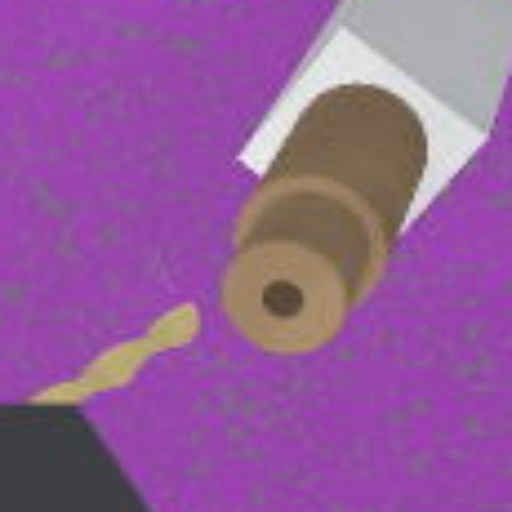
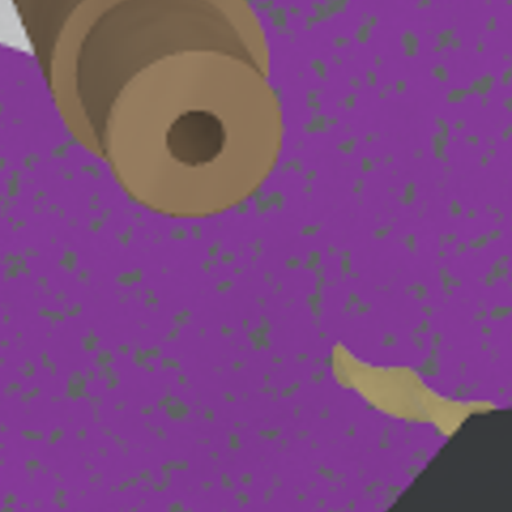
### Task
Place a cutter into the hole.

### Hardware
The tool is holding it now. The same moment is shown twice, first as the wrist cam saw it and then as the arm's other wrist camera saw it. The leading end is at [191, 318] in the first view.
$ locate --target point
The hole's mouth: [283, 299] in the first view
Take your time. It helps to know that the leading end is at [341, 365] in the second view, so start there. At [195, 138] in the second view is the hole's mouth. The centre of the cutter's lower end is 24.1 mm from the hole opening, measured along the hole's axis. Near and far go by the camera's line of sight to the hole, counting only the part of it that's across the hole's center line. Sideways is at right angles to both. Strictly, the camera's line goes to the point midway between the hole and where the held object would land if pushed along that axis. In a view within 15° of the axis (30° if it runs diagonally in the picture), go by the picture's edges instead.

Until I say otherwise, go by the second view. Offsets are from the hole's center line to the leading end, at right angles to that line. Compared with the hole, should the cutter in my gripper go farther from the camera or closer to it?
It should go closer to the camera.

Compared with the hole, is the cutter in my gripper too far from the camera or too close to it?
It's too far from the camera.

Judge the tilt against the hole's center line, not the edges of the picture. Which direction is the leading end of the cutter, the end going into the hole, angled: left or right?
left

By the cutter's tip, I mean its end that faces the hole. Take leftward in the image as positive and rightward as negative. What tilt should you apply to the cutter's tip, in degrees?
-24°
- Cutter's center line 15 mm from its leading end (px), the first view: [88, 385]
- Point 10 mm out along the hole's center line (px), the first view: [262, 341]
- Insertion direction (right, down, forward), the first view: [0.33, -0.47, 0.82]
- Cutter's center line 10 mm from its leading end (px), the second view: [427, 403]
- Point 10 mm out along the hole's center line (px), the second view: [222, 189]
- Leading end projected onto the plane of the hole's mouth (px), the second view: [267, 227]
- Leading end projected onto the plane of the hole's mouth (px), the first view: [250, 219]

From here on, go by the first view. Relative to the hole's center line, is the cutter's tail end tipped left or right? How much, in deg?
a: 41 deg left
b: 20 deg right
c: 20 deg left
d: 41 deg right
c
